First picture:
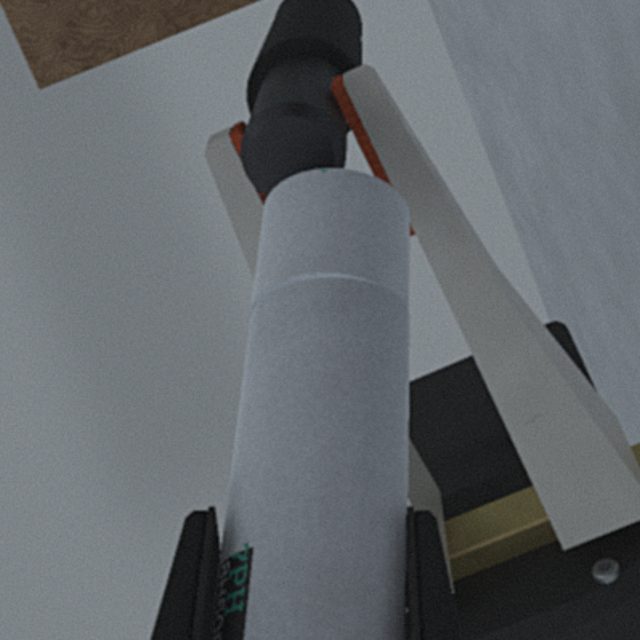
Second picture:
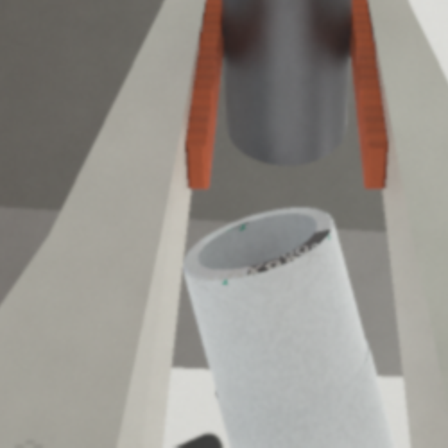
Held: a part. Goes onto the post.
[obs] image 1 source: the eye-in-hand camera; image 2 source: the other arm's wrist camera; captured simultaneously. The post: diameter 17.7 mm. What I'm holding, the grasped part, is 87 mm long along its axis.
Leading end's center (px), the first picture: (336, 216)
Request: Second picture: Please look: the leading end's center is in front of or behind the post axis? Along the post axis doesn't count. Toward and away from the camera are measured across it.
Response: In front
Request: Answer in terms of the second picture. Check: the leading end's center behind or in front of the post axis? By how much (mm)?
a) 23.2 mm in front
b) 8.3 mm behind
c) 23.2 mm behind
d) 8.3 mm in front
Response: d
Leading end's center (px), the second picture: (257, 240)
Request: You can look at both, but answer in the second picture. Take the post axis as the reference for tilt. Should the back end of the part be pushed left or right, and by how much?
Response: Left, 14°
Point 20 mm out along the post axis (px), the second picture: (286, 229)
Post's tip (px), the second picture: (286, 132)
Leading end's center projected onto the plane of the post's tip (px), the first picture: (338, 189)
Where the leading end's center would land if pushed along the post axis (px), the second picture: (256, 174)
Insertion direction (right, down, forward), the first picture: [0.00, -0.28, 0.96]
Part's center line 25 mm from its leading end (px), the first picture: (327, 354)
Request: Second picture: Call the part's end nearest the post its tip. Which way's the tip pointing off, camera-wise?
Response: Away from the camera.
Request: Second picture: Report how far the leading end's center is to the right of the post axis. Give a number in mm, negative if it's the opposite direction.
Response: -4.5
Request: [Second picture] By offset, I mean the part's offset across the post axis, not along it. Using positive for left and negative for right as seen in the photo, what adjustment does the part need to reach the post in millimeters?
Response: -4.5 mm
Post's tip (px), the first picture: (292, 156)
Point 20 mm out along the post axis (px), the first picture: (285, 195)
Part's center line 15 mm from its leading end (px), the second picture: (284, 338)
